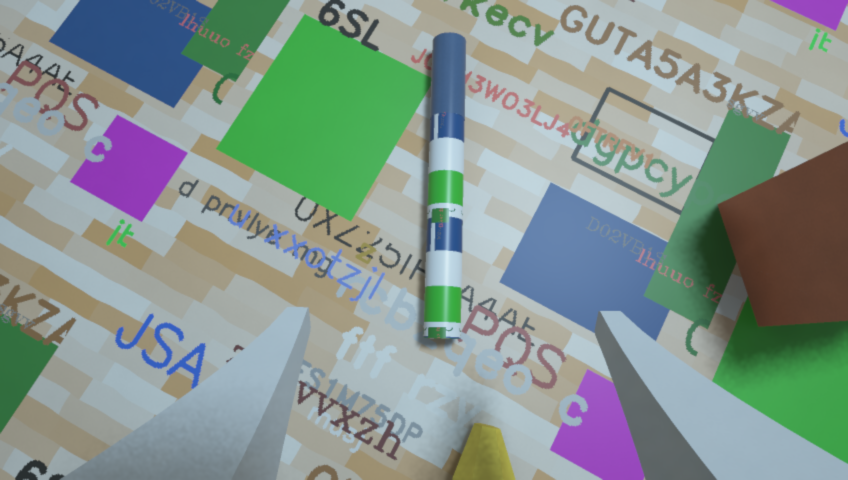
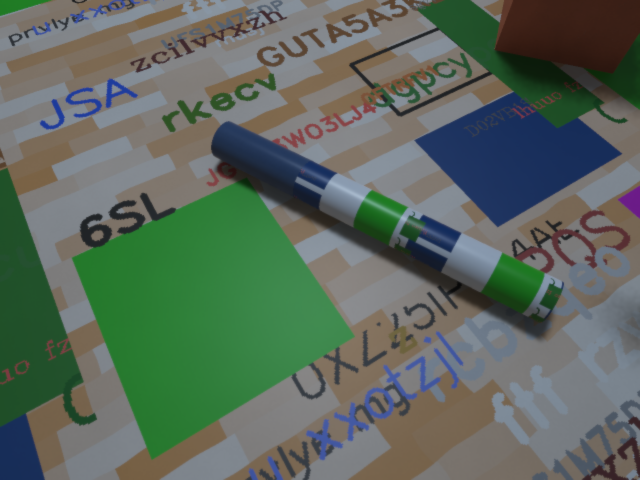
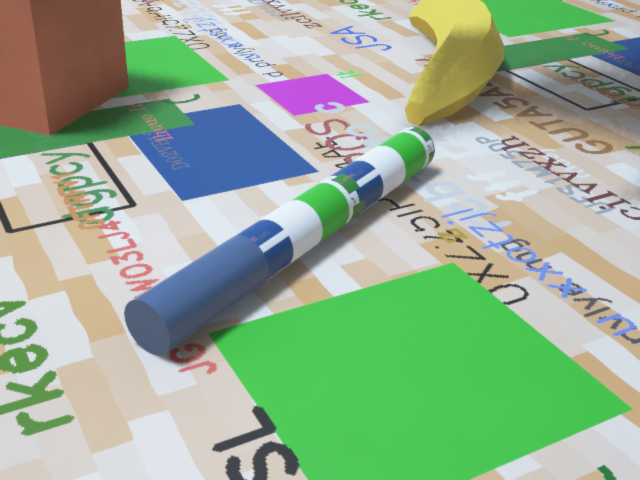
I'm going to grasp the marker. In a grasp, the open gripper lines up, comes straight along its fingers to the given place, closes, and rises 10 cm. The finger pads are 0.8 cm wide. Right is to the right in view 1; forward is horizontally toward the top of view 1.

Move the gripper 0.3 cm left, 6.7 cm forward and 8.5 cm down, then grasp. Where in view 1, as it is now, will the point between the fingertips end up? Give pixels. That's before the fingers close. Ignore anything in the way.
(433, 180)

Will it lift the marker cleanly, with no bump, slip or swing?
Yes

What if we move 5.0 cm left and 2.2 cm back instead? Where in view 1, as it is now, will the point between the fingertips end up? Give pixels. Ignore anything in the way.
(267, 403)

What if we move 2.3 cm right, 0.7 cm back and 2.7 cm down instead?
(519, 346)

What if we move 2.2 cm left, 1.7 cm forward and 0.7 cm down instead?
(377, 261)

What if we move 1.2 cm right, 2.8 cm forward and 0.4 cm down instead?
(492, 224)

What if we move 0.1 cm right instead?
(458, 319)

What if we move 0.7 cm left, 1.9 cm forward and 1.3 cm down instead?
(426, 260)

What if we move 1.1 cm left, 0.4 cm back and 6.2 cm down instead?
(414, 337)

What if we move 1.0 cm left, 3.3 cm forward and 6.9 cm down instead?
(417, 247)
